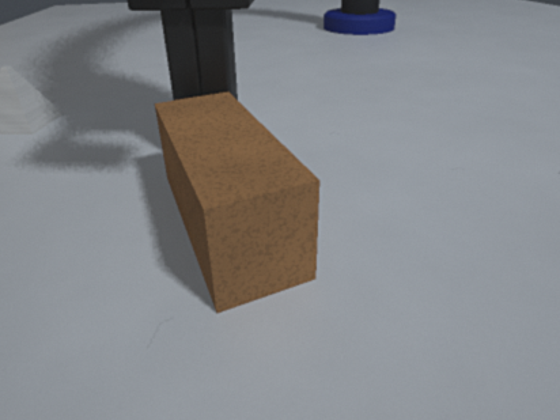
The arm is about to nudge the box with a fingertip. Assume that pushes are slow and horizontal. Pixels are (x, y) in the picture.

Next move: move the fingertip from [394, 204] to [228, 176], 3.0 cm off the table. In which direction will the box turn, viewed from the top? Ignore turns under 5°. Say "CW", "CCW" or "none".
CW

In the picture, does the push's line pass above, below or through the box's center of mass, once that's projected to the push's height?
Below it
